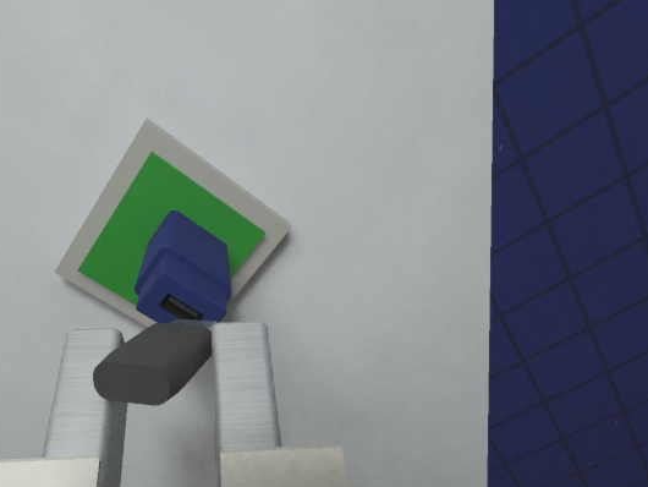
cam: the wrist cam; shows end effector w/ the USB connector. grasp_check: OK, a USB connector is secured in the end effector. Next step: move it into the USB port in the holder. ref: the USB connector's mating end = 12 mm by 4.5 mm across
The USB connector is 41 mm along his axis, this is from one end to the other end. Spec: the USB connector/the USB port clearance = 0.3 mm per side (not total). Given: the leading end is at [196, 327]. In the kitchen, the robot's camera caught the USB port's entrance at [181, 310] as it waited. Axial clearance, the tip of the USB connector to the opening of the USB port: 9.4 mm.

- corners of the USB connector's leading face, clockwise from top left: [175, 318], [217, 321], [217, 337], [175, 334]
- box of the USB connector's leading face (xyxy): [175, 318, 217, 337]
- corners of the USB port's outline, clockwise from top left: [167, 292], [204, 315], [194, 327], [158, 306]
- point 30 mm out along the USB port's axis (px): [175, 371]
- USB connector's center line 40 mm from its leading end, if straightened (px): [191, 428]
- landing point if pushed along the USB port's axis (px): [196, 311]
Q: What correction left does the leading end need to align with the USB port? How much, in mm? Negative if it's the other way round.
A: +4.4
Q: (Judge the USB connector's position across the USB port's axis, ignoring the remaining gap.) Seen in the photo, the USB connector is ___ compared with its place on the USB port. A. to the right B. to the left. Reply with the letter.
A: A
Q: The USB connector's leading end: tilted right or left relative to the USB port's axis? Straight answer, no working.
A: right
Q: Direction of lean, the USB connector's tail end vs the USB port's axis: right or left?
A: left
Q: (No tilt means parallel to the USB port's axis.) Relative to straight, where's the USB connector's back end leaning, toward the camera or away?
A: It's leaning toward the camera.
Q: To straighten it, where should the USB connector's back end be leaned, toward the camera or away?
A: It should be leaned away from the camera.
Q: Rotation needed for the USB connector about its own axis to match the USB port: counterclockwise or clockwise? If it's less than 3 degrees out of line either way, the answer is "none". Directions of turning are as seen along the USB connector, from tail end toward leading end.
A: clockwise
